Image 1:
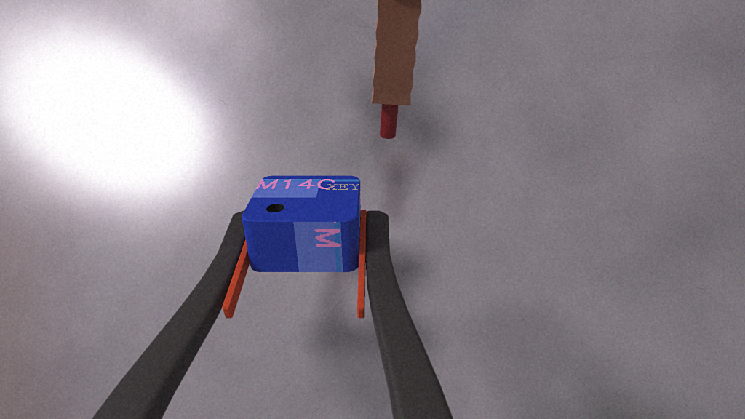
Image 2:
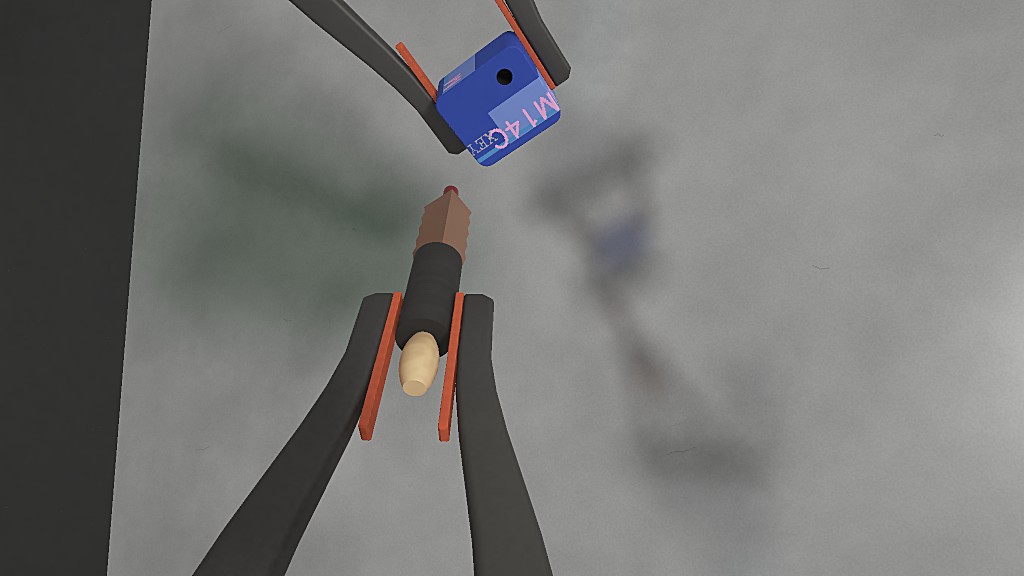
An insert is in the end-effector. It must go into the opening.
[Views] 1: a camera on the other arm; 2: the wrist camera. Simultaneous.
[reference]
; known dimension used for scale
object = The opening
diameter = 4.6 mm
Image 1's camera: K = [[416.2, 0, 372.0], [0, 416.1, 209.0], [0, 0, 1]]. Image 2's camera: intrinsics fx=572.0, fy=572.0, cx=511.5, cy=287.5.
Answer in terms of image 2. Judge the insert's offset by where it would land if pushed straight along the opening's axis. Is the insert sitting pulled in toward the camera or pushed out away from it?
Pushed out away from the camera, 28.0 mm.
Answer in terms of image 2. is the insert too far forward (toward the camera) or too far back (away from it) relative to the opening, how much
too far back, 28.0 mm
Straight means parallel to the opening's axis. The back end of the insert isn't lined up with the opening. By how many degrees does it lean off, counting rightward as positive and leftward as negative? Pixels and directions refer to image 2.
-3.7°
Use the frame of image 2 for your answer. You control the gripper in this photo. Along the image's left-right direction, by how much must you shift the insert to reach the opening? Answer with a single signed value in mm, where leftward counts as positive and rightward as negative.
-15.8 mm
